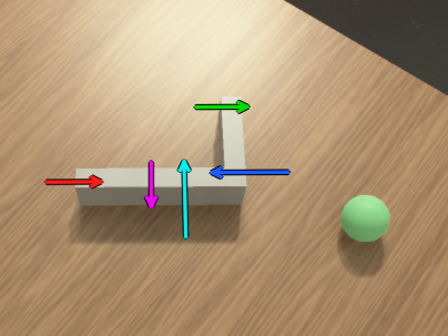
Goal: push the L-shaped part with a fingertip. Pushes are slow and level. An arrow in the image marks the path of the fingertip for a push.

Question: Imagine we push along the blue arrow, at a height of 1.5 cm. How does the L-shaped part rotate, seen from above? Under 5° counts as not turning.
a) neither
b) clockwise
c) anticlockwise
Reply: a
